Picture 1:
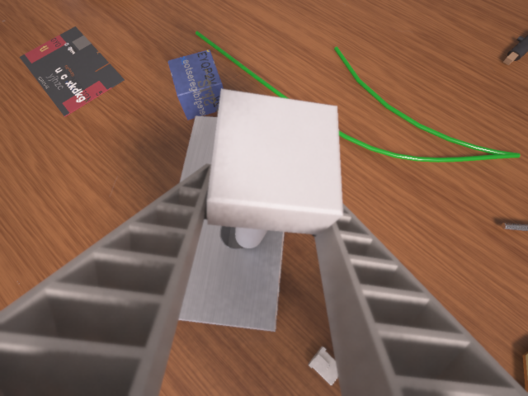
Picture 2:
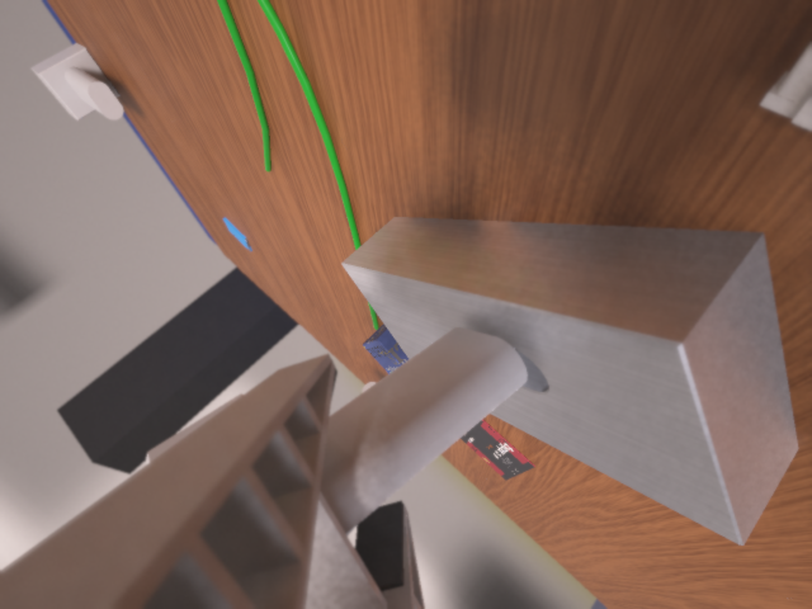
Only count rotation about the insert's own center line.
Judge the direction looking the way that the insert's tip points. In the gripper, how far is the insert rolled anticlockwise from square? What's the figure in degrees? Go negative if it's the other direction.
3.7

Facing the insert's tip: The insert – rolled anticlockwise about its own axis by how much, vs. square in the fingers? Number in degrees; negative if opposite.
-3.7
